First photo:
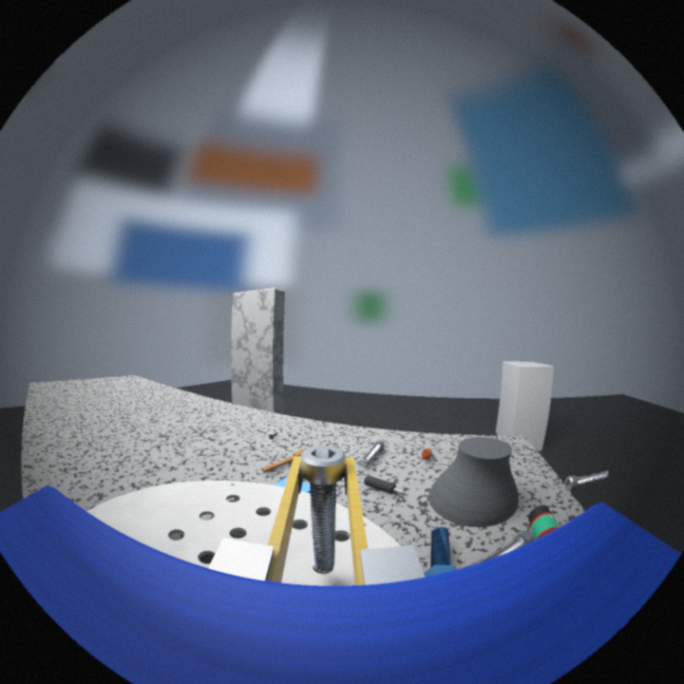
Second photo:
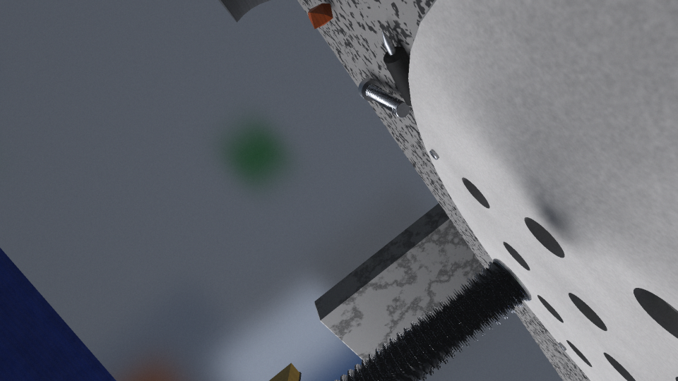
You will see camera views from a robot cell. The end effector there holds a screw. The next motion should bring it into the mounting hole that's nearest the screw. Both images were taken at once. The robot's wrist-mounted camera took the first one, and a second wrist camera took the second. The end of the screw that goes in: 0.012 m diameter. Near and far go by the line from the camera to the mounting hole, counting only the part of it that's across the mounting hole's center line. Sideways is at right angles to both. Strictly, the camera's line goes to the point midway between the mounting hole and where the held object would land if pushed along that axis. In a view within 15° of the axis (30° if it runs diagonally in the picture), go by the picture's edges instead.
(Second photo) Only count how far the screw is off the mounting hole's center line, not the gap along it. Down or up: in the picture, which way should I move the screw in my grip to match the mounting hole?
up

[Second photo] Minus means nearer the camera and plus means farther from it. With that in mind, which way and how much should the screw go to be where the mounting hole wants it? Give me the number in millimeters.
+8.0 mm
